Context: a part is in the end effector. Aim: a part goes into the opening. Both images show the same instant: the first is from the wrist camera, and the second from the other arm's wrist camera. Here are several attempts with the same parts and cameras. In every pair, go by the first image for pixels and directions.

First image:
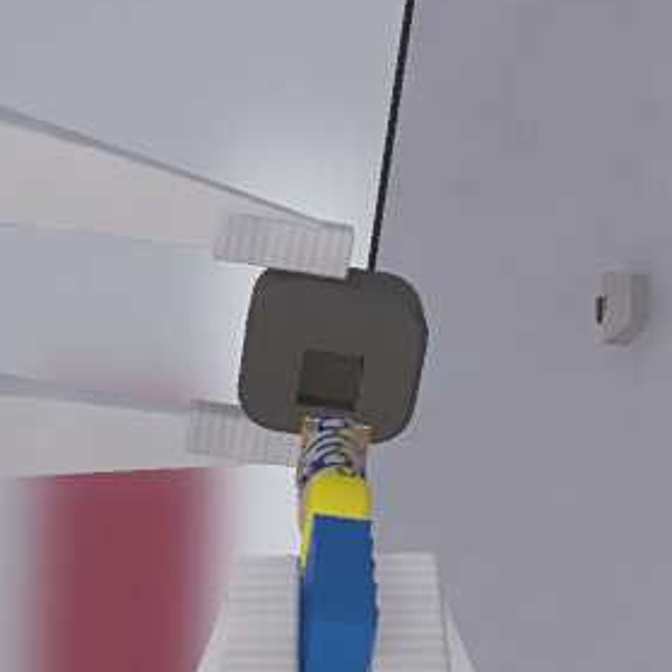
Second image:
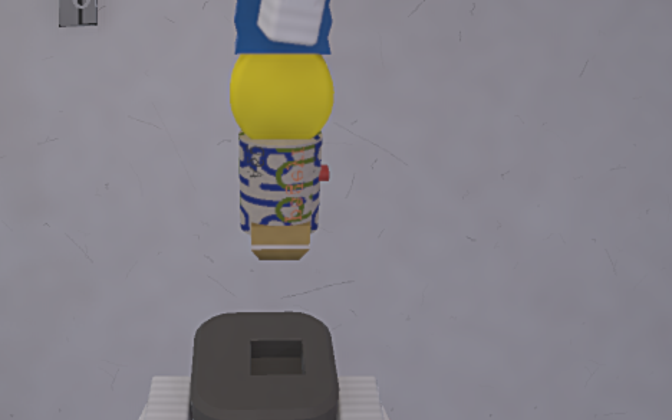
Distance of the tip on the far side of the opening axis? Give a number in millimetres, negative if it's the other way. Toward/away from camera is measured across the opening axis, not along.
0

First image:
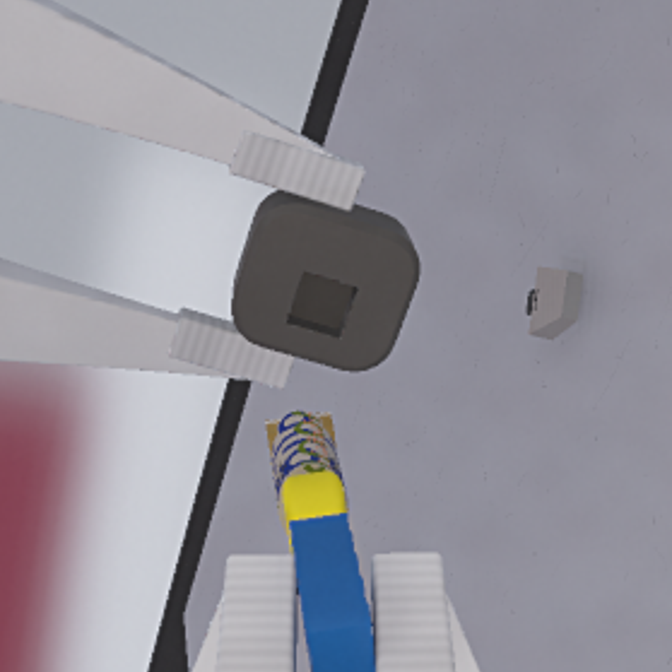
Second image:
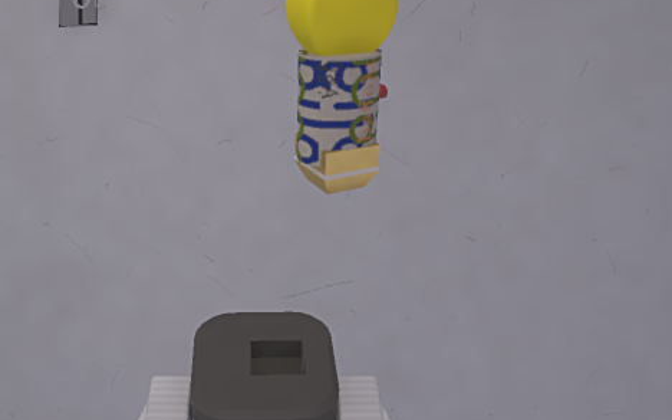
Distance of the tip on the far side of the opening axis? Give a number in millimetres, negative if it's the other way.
8

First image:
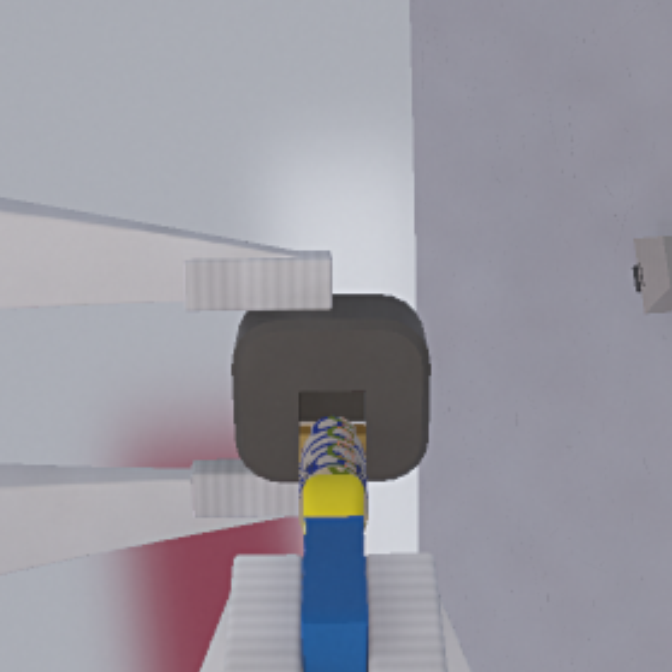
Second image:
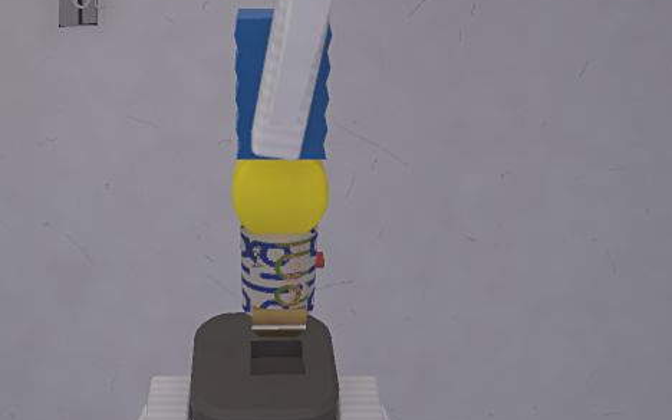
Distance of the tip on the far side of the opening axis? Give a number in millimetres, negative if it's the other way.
0
